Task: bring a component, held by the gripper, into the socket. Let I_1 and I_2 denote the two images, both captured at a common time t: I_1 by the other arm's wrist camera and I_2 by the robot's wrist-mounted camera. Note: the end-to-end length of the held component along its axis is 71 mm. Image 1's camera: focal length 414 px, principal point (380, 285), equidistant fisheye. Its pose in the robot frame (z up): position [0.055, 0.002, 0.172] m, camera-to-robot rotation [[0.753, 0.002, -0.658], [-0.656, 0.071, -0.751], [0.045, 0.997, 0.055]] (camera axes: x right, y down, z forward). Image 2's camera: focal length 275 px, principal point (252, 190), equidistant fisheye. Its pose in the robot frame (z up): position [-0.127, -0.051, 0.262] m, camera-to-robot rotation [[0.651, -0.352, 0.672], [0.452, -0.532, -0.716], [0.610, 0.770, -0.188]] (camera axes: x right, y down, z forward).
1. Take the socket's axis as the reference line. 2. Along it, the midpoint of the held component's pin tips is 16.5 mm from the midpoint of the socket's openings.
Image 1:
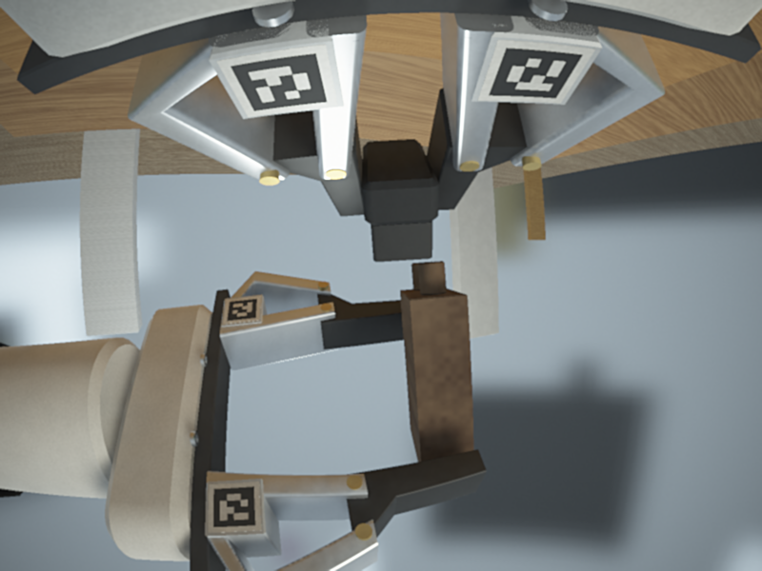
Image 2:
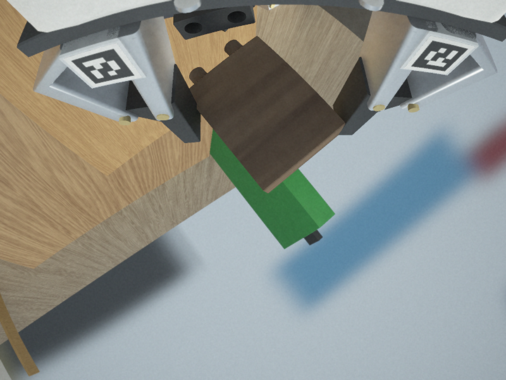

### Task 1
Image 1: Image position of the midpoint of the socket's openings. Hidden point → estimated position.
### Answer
(398, 228)

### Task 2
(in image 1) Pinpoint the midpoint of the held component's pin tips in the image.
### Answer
(426, 261)

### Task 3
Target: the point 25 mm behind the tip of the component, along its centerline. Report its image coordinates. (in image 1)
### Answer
(431, 331)

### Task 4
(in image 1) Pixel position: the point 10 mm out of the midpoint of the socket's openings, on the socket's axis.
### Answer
(399, 255)

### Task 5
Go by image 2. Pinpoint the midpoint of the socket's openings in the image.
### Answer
(214, 22)

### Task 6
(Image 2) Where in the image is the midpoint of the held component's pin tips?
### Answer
(212, 58)

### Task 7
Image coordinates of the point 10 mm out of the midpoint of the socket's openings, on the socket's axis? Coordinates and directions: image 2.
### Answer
(215, 36)

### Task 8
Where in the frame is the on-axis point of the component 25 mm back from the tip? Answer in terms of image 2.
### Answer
(241, 89)

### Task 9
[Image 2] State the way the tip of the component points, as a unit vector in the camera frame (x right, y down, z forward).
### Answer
[-0.62, -0.77, 0.15]

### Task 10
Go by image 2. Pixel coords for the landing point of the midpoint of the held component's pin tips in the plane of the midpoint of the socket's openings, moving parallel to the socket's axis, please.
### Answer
(211, 34)

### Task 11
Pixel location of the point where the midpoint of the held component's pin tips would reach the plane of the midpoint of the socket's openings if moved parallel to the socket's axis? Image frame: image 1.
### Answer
(426, 219)

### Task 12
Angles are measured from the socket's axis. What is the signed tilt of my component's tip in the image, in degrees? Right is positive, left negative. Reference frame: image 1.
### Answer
-4°

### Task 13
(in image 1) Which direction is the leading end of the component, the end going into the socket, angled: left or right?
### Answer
left

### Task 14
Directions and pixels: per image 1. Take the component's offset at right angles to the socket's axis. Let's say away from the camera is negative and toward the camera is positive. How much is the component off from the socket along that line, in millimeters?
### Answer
-6 mm

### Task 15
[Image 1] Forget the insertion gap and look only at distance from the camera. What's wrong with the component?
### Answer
Too far from the camera.

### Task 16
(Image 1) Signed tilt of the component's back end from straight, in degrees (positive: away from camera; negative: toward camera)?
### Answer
-32°

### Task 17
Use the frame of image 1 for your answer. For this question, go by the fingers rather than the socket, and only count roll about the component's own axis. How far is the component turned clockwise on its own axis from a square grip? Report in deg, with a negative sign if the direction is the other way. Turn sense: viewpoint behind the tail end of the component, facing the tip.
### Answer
-9

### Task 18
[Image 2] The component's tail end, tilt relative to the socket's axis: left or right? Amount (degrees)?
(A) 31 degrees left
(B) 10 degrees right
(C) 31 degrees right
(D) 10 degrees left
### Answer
C
